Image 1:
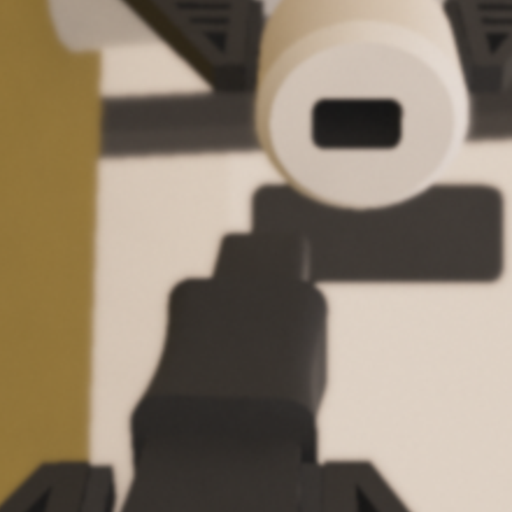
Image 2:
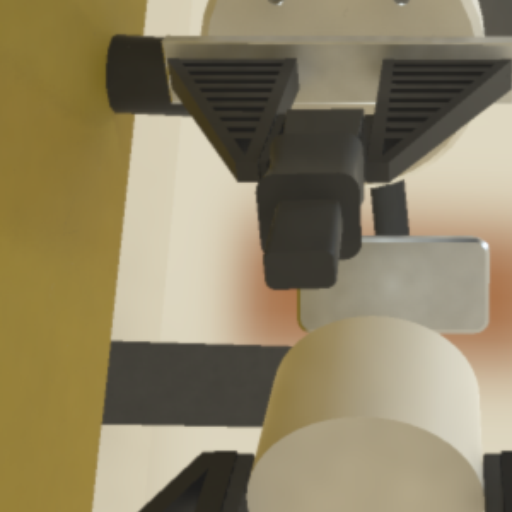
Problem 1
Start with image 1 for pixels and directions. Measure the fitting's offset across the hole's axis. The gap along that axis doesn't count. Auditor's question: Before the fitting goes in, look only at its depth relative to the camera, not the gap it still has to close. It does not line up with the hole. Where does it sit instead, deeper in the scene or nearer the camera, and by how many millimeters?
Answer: Deeper in the scene, 10.6 mm
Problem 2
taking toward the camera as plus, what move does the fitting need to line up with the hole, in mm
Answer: +10.6 mm
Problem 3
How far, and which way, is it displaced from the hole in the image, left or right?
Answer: 13.2 mm left
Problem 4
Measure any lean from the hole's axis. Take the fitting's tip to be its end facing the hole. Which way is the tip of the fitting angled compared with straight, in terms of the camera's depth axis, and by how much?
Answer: Away from the camera, 5°
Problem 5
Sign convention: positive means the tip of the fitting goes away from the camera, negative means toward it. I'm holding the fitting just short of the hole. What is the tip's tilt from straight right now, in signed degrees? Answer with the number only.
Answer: 5
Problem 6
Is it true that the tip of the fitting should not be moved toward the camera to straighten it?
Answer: No
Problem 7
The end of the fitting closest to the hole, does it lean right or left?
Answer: It leans right.
